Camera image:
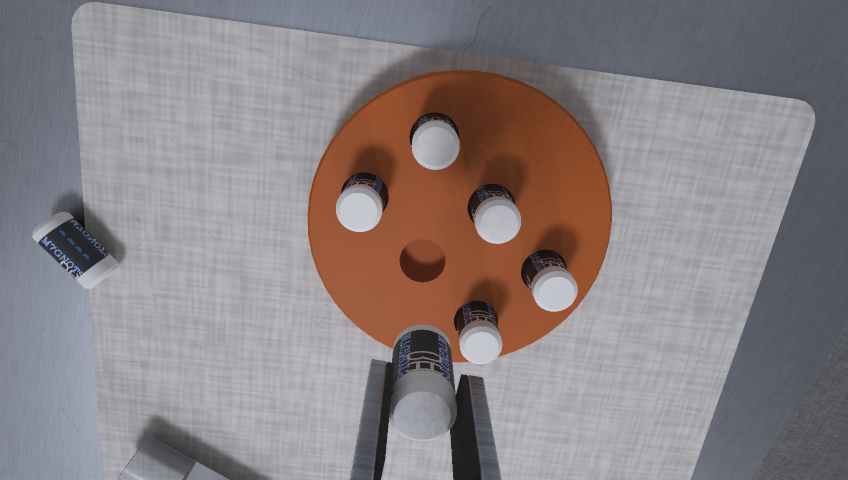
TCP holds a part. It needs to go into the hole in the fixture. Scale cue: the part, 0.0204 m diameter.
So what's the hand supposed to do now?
It's lined up and straight, so slide it straight in.
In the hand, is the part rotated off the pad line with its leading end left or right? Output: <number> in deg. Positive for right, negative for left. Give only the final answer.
0
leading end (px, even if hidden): (422, 347)
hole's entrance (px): (422, 261)
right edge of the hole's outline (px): (445, 261)
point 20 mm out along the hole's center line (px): (422, 275)
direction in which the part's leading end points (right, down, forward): [0.00, -0.31, 0.95]
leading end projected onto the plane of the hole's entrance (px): (422, 262)
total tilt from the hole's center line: 0 degrees
